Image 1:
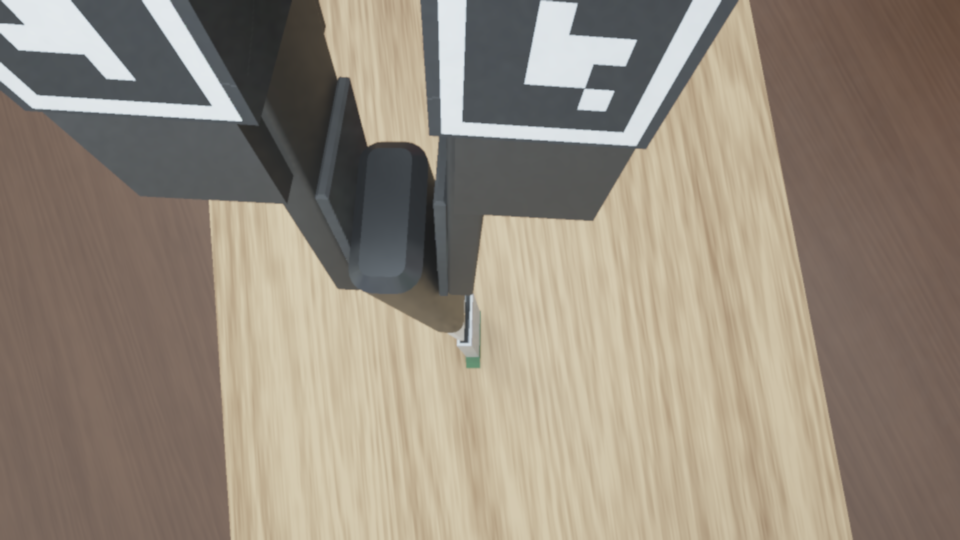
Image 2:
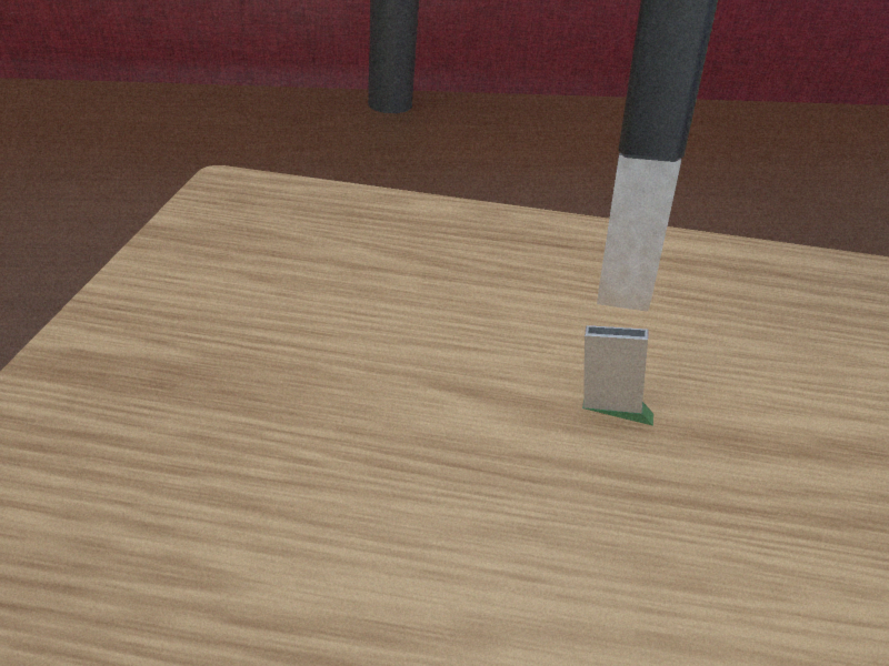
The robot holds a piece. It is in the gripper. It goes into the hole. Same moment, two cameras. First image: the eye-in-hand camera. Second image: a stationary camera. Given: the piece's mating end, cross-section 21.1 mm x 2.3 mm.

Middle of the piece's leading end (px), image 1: (463, 317)
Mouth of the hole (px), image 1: (465, 318)
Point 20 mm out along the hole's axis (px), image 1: (460, 309)
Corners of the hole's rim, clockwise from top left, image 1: (461, 294), (470, 294), (469, 343), (459, 343)
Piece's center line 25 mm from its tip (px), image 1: (458, 311)
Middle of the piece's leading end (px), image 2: (622, 307)
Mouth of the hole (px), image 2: (616, 331)
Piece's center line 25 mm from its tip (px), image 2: (632, 254)
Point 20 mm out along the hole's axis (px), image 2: (618, 292)
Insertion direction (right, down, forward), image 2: [0.12, 0.79, 0.60]
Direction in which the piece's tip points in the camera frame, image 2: [0.02, 0.80, 0.60]
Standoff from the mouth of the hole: 12.6 mm
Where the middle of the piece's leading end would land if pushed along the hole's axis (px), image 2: (621, 331)
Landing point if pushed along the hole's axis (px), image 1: (466, 322)
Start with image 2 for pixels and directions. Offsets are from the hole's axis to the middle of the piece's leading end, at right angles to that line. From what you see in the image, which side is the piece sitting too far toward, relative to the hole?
The right
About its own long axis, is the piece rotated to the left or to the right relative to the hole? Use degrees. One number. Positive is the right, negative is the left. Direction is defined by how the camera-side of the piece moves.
-1
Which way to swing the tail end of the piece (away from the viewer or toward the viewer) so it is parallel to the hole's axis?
Toward
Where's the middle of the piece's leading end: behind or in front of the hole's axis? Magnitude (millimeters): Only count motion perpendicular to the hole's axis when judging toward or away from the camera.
0.5 mm behind
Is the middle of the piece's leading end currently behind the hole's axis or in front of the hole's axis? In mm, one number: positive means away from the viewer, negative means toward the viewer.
+0.5
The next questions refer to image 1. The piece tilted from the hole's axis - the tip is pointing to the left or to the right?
Left
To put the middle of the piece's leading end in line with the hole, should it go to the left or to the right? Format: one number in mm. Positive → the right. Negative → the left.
-0.5
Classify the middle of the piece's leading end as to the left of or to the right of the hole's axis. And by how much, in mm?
0.5 mm right
